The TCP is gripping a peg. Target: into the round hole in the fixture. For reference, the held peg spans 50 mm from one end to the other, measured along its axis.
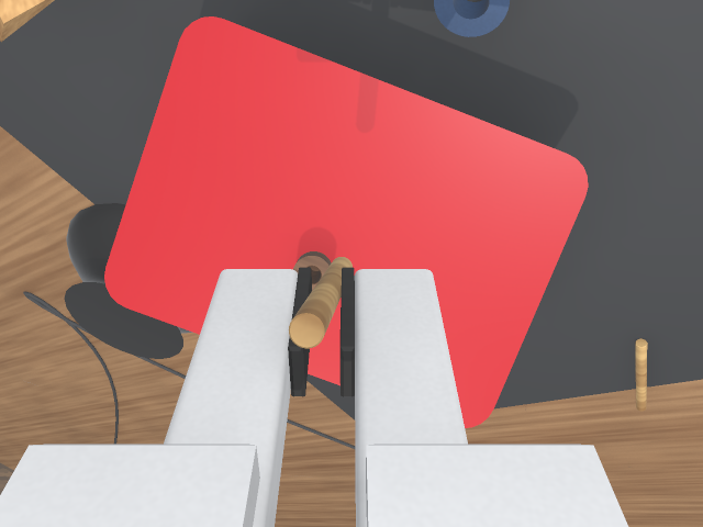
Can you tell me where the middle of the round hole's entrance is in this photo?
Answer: [311, 275]
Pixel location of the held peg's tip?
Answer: [341, 267]
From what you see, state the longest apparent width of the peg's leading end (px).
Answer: 22
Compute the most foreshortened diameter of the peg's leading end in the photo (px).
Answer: 21
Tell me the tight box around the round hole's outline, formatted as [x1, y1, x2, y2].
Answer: [302, 265, 321, 284]
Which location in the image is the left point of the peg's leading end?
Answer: [330, 267]
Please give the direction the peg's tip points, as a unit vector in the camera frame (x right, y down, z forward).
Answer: [0.07, -0.15, 0.99]
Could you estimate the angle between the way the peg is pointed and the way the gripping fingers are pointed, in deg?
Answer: 23.8
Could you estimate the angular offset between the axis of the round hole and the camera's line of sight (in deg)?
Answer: 10.2
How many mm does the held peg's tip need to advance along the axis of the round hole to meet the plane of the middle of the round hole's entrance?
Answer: Unclear when looking along the axis: about 21 to 38 mm. A look from the side would help.
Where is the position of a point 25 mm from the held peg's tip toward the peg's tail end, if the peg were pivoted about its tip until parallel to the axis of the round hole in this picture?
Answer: [339, 291]
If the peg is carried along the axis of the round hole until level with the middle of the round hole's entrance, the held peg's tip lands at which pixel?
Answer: [343, 249]
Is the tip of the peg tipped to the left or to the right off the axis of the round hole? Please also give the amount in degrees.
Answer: 4.0 degrees right
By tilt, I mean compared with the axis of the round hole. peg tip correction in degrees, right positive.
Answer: -4.0
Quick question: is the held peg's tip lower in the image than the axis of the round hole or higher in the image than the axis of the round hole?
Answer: higher
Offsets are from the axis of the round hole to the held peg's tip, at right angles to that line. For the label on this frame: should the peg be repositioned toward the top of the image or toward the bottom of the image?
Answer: Bottom
